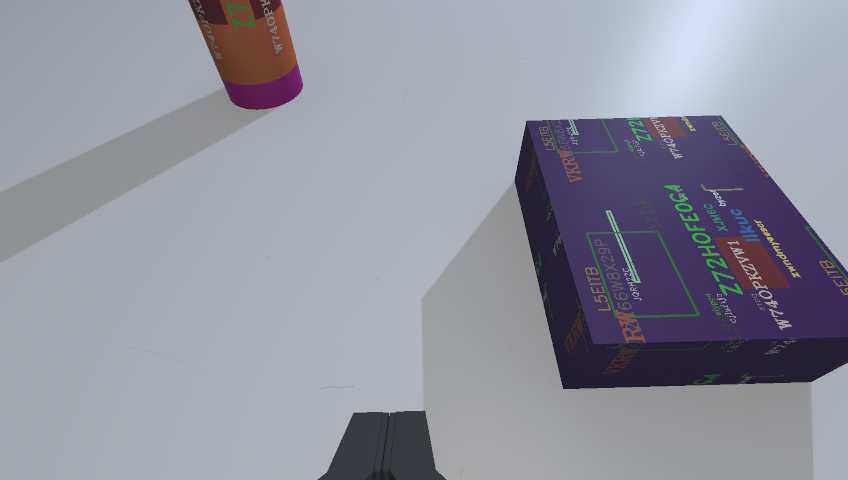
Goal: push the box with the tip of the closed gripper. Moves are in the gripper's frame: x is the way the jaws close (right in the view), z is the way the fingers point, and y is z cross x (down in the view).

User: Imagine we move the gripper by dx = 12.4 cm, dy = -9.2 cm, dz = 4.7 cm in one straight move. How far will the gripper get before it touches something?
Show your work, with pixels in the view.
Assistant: Path of the gripper's tip: (390, 447) to (761, 93)
Height above the table: 1.6 cm to 5.4 cm
After 5.5 cm, a finger hits the box at (593, 344).
Answer: About 5.5 cm
